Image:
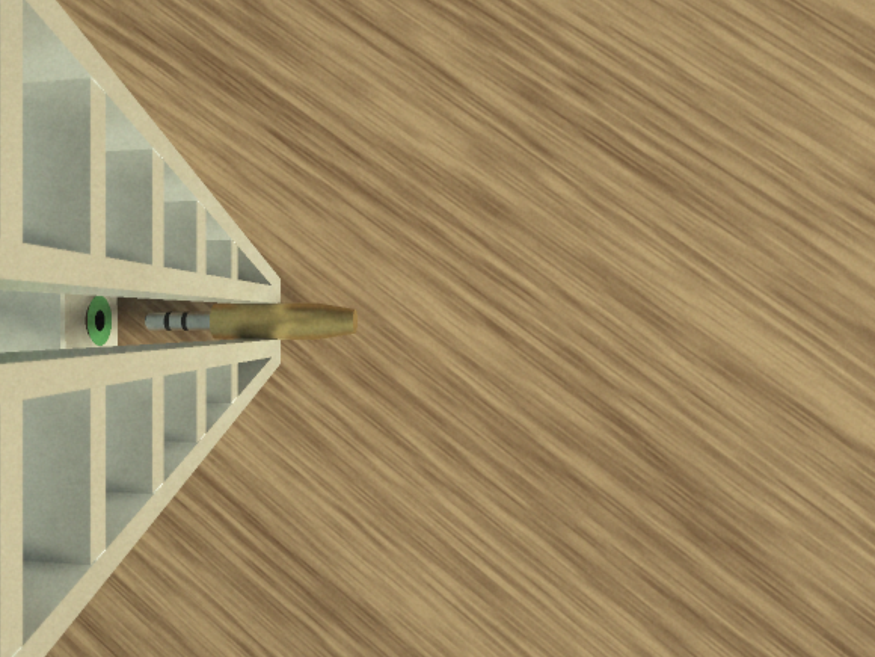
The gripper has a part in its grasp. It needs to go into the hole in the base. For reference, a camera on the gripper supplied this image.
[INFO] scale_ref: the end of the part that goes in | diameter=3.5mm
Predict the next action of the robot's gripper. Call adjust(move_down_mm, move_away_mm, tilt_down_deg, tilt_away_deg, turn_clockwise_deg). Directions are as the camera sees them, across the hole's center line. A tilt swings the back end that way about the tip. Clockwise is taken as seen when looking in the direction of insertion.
adjust(-0.2, 0.1, 0, 0, 0)
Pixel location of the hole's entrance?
[99, 320]
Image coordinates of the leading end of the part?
[147, 321]
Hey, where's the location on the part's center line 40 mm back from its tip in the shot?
[351, 321]
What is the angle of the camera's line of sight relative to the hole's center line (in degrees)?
62.0 degrees
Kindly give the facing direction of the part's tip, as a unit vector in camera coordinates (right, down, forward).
[-0.97, 0.00, 0.25]
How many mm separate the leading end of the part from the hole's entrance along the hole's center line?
10 mm
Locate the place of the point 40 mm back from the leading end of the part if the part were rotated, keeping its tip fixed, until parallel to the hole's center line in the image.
[351, 320]
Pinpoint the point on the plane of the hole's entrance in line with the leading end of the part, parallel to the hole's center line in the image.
[99, 321]
